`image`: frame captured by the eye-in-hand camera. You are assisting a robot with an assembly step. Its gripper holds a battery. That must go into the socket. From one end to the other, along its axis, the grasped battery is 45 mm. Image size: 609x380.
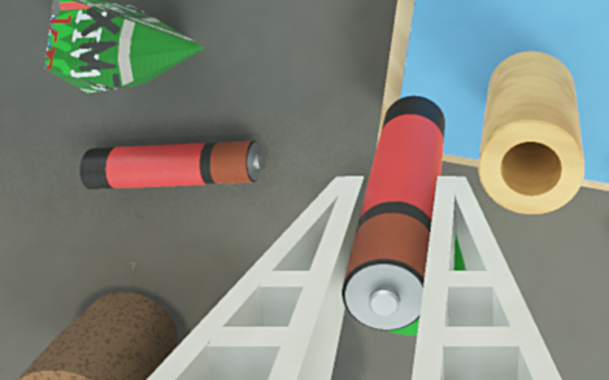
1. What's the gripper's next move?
Swing the battery's back end 4° to the left, pivoting on its tip. Move the battery 21.1 mm to the right and 7.1 mm further from the camera. Then slide it straight in.
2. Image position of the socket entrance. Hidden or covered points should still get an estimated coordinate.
(531, 169)
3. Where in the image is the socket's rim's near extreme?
(536, 141)
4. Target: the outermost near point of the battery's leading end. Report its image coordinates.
(418, 95)
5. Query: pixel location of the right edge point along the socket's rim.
(561, 173)
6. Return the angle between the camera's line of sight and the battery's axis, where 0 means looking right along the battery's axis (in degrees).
28°
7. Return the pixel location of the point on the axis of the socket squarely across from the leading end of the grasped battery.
(531, 177)
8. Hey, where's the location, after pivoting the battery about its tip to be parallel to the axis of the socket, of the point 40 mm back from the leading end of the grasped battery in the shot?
(369, 265)
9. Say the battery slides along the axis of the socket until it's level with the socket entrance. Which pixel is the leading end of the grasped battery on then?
(417, 114)
